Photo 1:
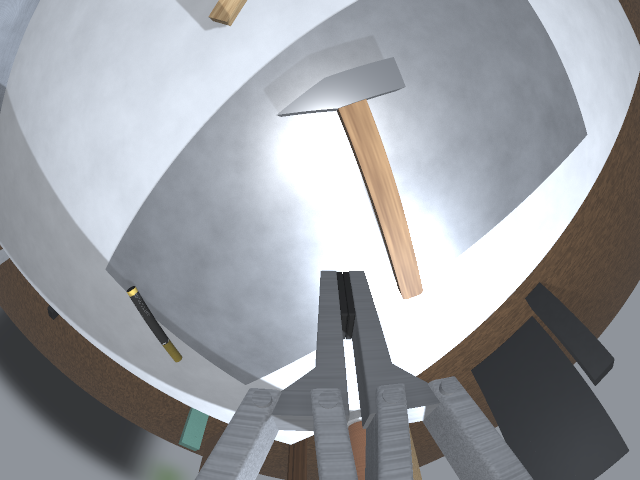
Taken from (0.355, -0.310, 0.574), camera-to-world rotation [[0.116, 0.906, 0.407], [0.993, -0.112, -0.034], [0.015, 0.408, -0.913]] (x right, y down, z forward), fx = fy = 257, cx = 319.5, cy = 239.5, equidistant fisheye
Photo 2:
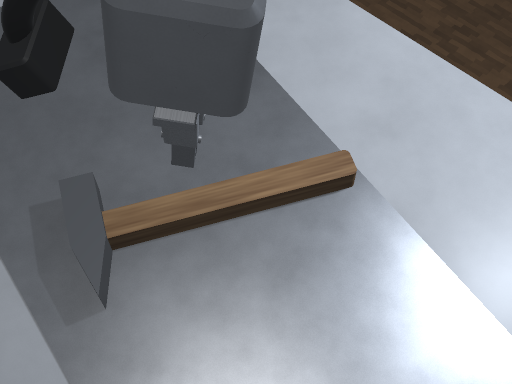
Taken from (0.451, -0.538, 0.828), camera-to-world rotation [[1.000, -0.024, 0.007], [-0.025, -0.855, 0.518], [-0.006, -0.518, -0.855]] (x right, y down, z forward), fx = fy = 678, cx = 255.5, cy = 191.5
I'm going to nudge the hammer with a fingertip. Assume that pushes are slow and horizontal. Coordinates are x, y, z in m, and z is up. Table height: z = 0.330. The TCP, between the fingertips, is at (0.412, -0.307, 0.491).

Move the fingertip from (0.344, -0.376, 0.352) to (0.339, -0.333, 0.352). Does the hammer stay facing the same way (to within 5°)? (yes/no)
yes
